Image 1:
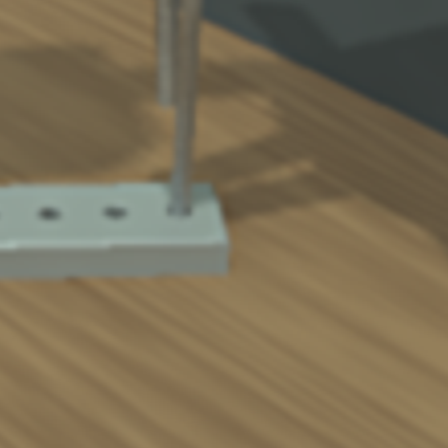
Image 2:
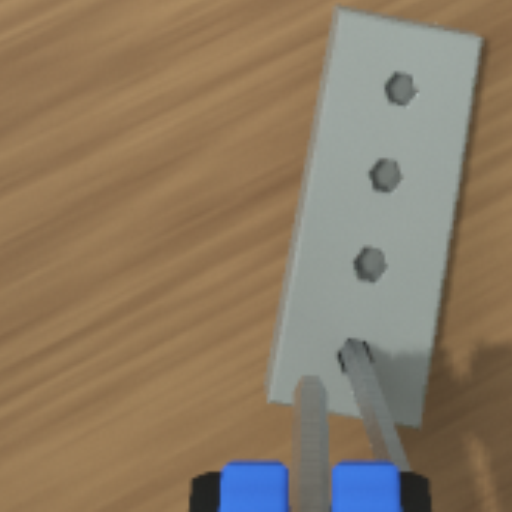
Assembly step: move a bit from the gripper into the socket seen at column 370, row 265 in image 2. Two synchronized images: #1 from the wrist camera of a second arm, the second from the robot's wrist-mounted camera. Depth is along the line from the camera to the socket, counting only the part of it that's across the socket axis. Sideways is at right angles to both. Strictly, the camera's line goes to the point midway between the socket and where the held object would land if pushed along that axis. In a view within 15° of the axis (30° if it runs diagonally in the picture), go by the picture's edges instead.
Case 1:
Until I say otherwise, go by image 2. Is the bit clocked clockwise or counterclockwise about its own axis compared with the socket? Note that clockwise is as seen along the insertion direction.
Counterclockwise

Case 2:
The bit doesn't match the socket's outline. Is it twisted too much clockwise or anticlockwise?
anticlockwise

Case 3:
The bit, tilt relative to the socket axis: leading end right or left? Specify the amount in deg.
4° right

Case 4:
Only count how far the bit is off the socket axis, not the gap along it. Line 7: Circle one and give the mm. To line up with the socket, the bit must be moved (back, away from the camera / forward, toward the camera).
Forward, toward the camera, 0.8 mm

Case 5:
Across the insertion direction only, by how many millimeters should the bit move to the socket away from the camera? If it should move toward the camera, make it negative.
-0.8 mm

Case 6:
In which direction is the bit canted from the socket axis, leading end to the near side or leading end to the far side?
Far side

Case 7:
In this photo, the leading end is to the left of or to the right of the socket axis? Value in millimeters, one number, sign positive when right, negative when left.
-12.0

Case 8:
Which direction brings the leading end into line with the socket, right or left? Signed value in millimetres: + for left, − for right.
-12.0
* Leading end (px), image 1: (168, 102)
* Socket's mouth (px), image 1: (115, 211)
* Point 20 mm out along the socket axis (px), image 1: (118, 109)
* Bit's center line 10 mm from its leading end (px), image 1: (167, 50)
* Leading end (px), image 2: (310, 391)
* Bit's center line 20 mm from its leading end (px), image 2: (310, 454)
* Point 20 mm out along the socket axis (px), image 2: (395, 319)
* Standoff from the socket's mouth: 26.1 mm
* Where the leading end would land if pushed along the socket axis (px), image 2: (290, 309)
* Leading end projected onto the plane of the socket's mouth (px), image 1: (161, 239)

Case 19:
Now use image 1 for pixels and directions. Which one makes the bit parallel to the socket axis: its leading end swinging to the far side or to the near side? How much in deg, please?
7° to the near side

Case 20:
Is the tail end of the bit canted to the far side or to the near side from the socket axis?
Near side

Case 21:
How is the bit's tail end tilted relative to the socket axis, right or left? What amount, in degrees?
3° left

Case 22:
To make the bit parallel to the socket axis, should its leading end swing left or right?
Left
